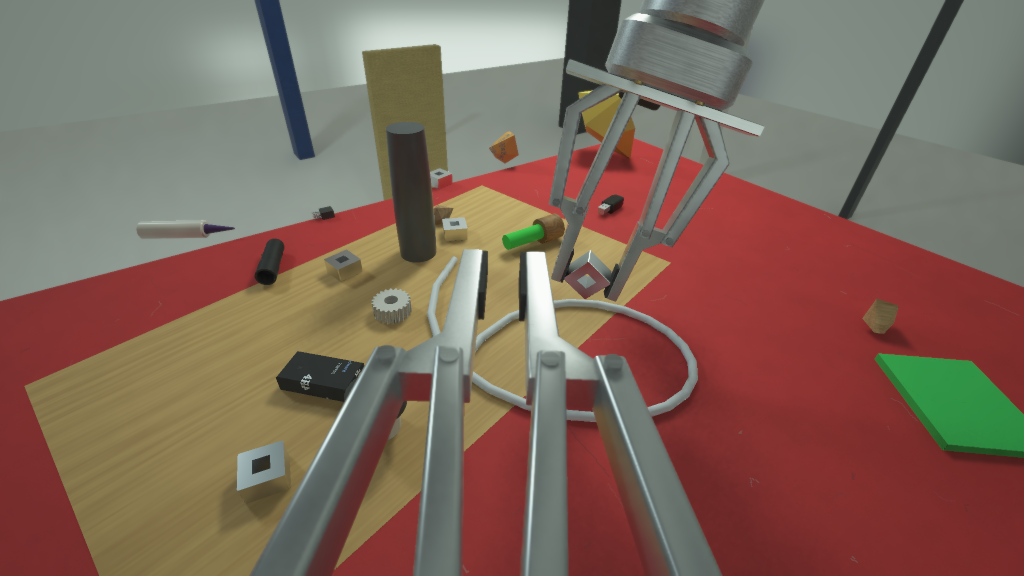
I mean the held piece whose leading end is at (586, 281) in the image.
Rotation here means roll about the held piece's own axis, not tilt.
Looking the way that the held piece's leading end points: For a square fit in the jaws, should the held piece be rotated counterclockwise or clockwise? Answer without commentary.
clockwise

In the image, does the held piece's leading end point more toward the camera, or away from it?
toward

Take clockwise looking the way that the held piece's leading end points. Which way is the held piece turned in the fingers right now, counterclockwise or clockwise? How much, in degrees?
counterclockwise, 29°

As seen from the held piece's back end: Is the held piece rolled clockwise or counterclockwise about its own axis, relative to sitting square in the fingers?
counterclockwise

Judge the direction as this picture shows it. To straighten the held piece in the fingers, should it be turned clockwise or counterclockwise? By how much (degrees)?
counterclockwise, 29°
